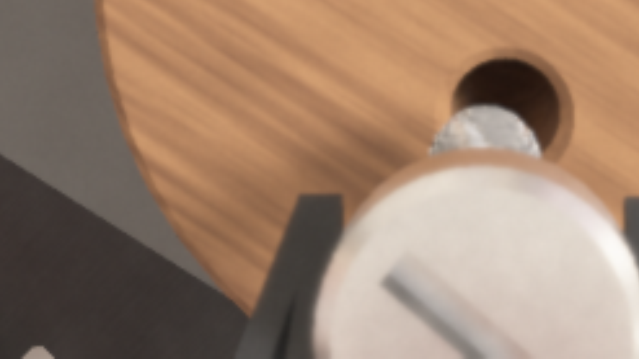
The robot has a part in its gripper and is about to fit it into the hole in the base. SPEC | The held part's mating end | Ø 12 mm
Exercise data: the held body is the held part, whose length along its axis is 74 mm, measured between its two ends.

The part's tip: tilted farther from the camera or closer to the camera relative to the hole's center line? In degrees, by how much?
Farther, 8.0°

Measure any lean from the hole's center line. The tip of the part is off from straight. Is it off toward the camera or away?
away

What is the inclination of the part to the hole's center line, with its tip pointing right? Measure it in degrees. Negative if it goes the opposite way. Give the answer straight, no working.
-0.7

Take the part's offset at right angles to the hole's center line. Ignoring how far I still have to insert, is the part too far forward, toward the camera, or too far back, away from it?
It's too far back.

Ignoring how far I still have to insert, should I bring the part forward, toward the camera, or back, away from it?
I should bring it forward.

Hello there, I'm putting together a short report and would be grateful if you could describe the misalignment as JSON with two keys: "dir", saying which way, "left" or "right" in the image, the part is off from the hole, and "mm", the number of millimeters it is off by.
{"dir": "left", "mm": 2}
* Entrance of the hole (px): (504, 116)
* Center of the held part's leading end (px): (484, 160)
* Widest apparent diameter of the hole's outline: 112 px
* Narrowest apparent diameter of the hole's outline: 110 px
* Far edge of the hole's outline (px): (501, 171)
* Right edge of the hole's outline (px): (560, 120)
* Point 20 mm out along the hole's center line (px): (502, 170)
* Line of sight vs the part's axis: 9.2°
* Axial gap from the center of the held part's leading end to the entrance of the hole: 12 mm
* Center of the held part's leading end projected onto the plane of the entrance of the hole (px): (487, 127)
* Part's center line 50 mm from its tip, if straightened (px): (470, 351)
